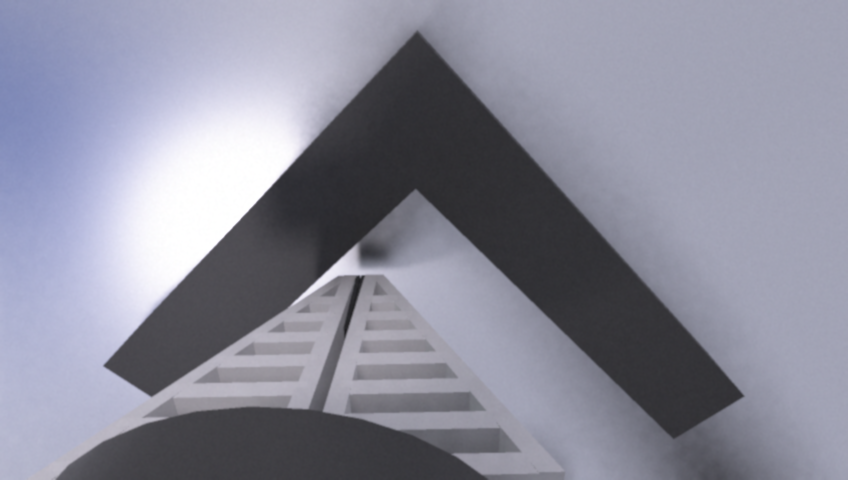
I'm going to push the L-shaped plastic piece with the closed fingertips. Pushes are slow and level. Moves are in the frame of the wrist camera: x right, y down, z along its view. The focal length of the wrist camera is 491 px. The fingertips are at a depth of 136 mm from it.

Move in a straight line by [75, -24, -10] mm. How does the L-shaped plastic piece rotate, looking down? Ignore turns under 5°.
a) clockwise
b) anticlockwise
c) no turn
c

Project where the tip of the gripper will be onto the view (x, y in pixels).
[648, 196]

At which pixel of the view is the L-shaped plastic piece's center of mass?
[432, 261]

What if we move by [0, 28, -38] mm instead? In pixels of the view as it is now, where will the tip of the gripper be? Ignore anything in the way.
[337, 446]

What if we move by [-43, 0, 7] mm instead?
[216, 283]

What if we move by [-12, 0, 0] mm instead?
[319, 284]

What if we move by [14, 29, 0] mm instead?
[411, 389]
